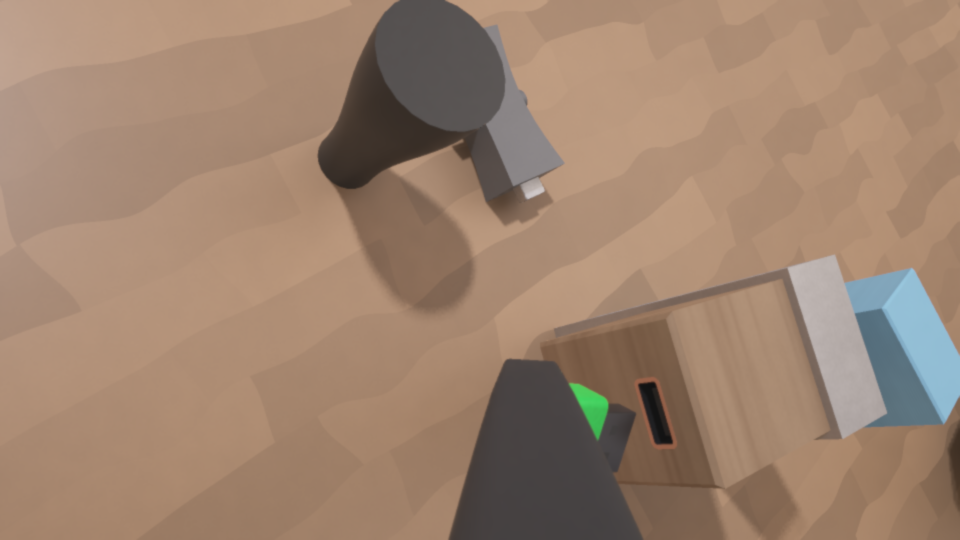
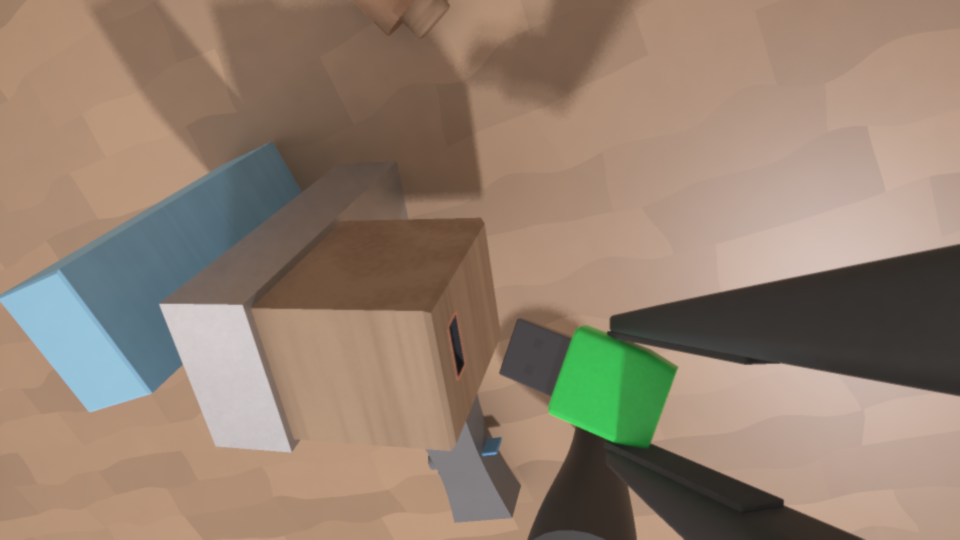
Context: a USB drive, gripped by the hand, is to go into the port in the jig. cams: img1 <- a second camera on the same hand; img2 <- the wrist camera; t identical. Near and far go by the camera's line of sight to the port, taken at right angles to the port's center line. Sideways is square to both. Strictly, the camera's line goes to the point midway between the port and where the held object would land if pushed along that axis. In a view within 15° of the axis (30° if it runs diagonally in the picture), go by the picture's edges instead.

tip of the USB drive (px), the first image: (618, 437)
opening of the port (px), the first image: (655, 413)
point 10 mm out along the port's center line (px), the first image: (620, 427)
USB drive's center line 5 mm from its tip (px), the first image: (602, 438)
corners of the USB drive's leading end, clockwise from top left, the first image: (618, 403), (637, 412), (618, 472), (600, 461)
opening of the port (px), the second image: (456, 345)
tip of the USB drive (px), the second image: (511, 345)
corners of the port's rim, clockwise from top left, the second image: (455, 313), (464, 363), (457, 377), (448, 327)
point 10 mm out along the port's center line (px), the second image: (502, 347)
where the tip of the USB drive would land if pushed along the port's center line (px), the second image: (454, 343)
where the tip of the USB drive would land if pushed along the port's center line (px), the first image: (661, 419)
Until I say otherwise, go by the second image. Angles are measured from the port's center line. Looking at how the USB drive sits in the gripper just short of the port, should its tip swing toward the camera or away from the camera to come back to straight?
Its tip should swing 2° toward the camera.
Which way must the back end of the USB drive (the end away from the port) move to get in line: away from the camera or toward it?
Away from the camera
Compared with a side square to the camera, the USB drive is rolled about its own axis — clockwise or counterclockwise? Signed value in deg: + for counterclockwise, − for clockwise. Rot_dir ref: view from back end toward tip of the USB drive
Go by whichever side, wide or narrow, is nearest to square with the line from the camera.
+11
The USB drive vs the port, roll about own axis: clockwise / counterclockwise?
clockwise
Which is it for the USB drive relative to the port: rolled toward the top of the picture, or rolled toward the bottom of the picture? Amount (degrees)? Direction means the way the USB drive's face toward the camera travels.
up, 29 deg
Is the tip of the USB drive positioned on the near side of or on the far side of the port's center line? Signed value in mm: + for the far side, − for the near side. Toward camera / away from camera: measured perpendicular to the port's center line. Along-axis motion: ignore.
-1.7
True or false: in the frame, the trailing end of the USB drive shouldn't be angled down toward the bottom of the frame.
True
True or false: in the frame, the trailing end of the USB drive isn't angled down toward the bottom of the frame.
False
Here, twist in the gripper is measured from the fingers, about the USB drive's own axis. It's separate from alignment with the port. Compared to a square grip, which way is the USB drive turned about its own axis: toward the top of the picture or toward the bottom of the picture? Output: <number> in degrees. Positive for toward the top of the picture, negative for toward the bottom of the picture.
+1
